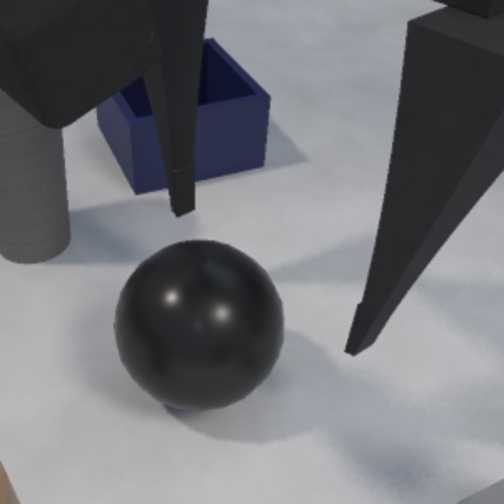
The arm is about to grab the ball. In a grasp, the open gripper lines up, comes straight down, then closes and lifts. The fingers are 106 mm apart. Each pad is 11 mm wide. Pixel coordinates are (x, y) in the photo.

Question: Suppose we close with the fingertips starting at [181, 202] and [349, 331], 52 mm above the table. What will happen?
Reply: A finger catches its edge, and pushes it aside.
